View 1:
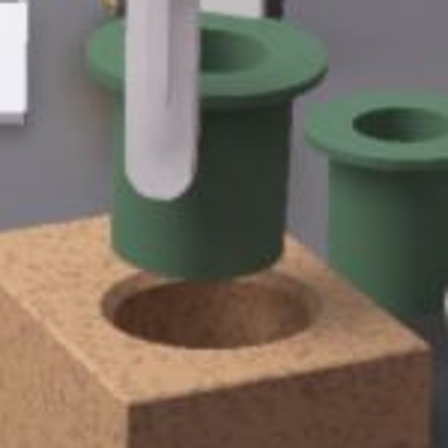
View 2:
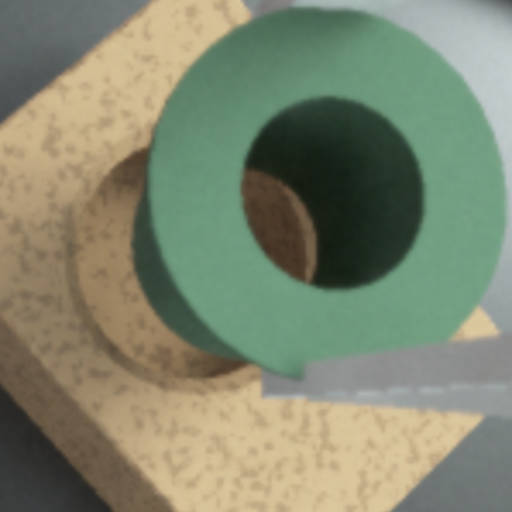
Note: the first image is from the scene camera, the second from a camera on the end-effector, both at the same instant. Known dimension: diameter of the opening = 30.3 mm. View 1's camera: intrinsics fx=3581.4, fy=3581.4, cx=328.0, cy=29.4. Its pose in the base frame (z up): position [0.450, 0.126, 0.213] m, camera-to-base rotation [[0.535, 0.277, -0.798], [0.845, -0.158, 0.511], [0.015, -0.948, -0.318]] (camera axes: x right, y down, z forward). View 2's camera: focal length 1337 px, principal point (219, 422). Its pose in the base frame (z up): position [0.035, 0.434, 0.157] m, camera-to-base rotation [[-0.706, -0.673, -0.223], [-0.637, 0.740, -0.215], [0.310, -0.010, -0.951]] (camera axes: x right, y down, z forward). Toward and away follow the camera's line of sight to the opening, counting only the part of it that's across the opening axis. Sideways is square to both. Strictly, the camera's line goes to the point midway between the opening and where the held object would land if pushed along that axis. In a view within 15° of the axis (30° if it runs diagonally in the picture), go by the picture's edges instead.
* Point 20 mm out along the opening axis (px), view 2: (253, 233)
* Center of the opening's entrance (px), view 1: (211, 304)
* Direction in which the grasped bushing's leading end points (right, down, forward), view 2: [-0.26, 0.03, 0.96]
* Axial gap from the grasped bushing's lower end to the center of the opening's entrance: 9.7 mm
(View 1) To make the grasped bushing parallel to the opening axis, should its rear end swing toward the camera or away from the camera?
Away
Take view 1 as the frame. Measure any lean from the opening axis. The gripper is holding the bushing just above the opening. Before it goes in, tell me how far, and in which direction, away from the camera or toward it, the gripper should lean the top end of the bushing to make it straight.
2 degrees, away from the camera
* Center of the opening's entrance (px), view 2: (199, 256)
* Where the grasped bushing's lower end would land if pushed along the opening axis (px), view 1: (197, 303)
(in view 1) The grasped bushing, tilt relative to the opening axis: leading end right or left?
Left
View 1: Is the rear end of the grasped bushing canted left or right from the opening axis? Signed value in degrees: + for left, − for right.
-2
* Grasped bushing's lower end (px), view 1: (197, 244)
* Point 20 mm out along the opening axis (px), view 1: (212, 182)
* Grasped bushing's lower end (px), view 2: (242, 246)
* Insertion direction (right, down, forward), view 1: [-0.02, 0.95, 0.32]
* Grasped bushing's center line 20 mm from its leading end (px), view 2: (296, 215)
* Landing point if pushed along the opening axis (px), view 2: (217, 257)
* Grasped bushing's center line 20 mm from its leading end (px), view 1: (203, 122)
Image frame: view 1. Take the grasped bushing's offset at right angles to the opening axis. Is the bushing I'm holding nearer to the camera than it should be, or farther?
It's farther than it should be.
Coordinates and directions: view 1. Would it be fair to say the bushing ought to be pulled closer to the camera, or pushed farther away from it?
pulled
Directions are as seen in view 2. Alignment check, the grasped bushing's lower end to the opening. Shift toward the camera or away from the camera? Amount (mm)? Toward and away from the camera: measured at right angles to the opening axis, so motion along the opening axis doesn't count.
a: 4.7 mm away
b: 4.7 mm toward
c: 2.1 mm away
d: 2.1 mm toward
d
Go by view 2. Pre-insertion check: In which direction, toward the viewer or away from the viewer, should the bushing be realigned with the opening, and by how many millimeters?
Toward the viewer, 2.1 mm
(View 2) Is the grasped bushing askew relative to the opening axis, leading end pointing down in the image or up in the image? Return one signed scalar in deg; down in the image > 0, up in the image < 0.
2
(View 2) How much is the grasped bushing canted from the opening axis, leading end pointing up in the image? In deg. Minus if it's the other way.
-2
